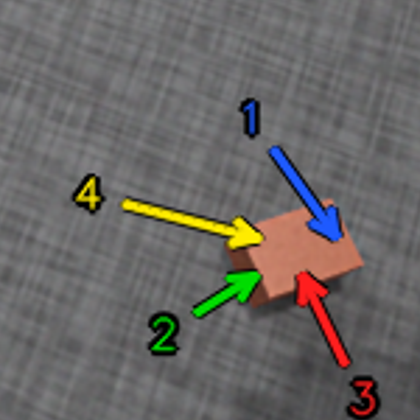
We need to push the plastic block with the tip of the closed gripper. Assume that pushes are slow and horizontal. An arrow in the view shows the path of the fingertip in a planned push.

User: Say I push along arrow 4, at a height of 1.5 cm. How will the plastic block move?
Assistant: It slides along with almost no turn.
